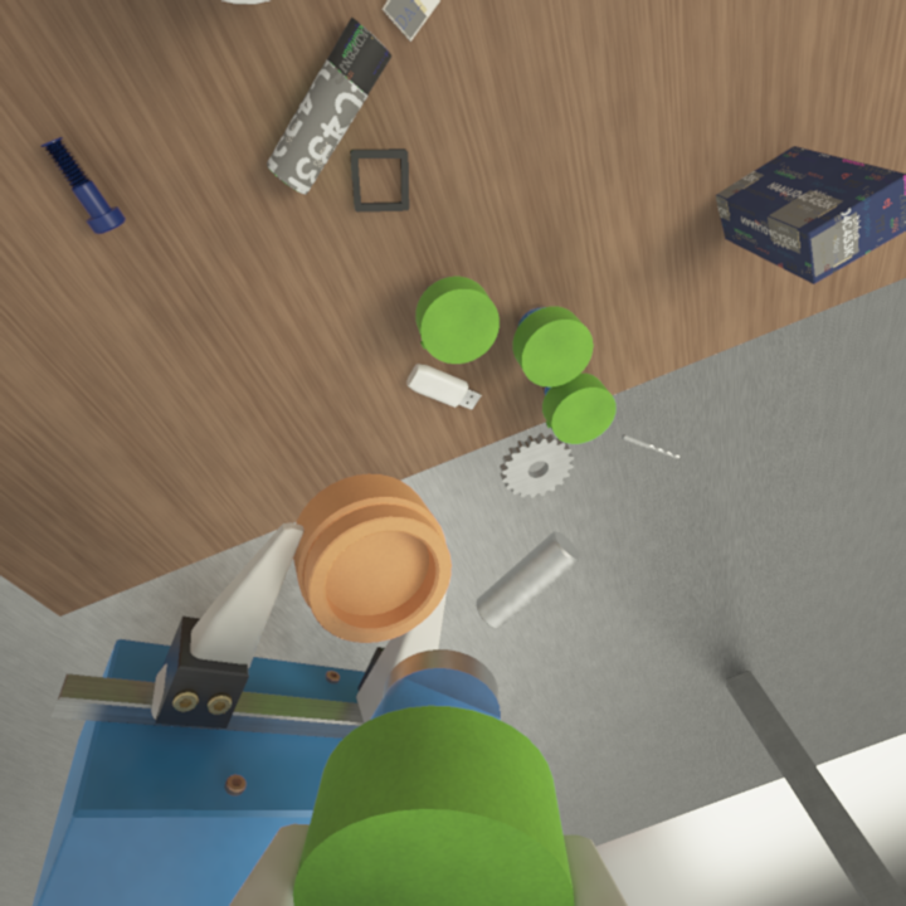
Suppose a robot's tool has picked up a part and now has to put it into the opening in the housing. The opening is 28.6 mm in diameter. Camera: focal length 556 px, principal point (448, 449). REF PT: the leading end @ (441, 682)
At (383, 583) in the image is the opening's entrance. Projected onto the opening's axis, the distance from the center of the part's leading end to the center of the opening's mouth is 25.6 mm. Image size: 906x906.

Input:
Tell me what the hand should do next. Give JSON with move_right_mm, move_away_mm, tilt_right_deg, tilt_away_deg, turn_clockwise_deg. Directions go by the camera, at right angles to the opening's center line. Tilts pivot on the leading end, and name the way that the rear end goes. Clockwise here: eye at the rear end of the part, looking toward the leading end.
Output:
{"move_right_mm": -2.7, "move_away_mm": -12.3, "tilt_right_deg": 20, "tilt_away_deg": 9, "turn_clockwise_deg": 0}
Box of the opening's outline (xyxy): [326, 533, 436, 630]
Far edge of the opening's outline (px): (401, 622)
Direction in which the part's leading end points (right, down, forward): [0.02, -0.35, 0.94]
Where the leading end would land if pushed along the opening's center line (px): (408, 612)
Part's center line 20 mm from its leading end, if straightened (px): (477, 758)
